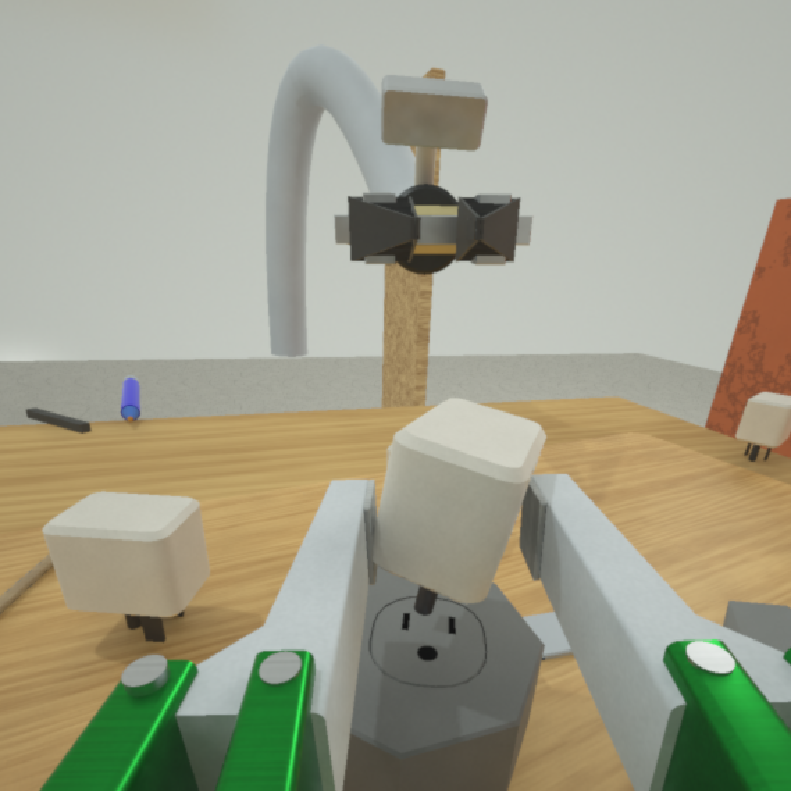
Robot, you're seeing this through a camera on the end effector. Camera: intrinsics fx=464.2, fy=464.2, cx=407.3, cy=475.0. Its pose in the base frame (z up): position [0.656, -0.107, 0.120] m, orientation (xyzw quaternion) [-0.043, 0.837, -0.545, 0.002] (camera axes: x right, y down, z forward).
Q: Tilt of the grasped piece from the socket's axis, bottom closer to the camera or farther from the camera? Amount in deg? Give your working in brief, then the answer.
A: Bottom at x=430, y=596
30 mm back along its center line: x=460, y=495
If it were straight, that would be at x=439, y=490
The difference has a component of 1.0 px closer to the camera
At about 1.91 px/mm, that's 1.0 / 1.91 = 0.5 mm
Its back end leans asin(0.5 / 30) = 1° that way, so its bottom points farther from the camera
=> Farther, 1°
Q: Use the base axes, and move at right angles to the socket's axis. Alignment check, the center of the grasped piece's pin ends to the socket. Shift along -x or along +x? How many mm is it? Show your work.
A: Move right ≈ 0.2 mm, along [-1.00, 0.02, 0.00]
Move farther from the camera ≈ -0.1 mm, along [-0.02, -1.00, 0.00]
x: 0.2 × -1.0 + -0.1 × -0.02 = -0.2 mm
=> -x, 0.2 mm
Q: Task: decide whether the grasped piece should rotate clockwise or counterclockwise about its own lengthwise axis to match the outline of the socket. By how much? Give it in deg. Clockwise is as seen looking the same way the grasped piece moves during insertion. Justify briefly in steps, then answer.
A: Across its bottom, its midline runs from x=405, y=585 to x=456, y=607
Matched to the socket, that would run from x=403, y=590 to x=457, y=602
So it's rolled about 18° clockwise
=> Counterclockwise, 18°
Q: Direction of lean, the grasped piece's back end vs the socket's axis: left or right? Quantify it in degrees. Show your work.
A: Bottom at x=430, y=596
30 mm back along its center line: x=460, y=495
If it were straight, that would be at x=439, y=490
The difference has a component of 21.6 px right
At about 4.4 px/mm, that's 21.6 / 4.4 = 4.9 mm
Its back end leans asin(4.9 / 30) = 9° that way, so its bottom points left
=> Right, 9°
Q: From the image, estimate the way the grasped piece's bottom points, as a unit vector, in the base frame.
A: [0.16, -0.02, -0.99]
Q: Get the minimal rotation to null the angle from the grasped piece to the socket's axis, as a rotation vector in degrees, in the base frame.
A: [1, 9, 0]
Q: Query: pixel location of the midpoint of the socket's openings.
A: x=428, y=636
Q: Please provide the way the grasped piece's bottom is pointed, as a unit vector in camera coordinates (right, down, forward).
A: [-0.20, 0.88, 0.43]
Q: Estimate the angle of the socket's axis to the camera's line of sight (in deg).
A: 47°
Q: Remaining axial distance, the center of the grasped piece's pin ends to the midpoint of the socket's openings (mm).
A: 13.1 mm
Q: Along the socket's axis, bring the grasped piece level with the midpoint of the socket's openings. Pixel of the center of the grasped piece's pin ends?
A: x=427, y=636
